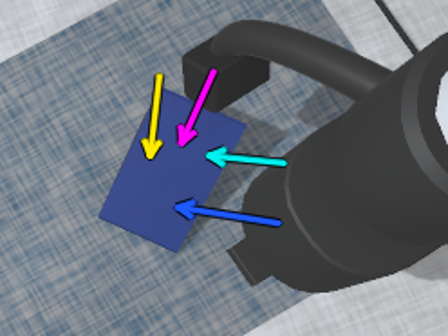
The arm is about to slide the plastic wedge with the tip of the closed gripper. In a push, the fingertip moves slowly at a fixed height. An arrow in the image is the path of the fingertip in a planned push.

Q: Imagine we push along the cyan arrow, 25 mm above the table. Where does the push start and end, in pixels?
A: From (284, 163) to (209, 155)

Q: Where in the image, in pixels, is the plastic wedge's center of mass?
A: (173, 161)

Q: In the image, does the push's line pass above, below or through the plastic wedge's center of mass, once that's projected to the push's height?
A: Through it

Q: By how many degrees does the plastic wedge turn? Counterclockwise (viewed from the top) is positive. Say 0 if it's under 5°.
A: 0
